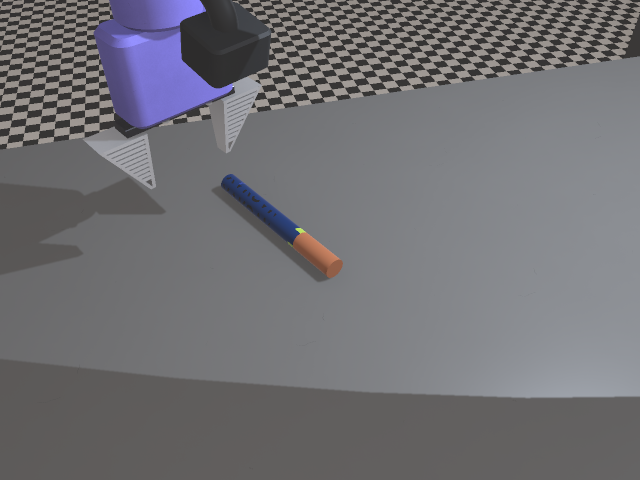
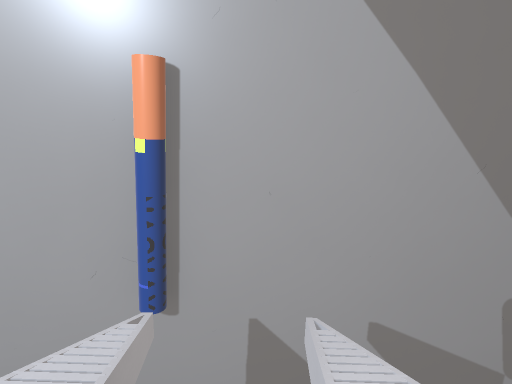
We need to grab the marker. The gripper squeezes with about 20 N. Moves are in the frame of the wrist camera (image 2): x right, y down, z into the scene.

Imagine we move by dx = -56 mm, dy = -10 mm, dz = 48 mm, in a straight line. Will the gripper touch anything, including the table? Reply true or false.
false

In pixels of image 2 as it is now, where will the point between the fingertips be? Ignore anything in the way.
(134, 272)

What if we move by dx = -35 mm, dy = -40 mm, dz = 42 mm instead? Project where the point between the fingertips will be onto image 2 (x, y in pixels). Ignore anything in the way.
(169, 218)
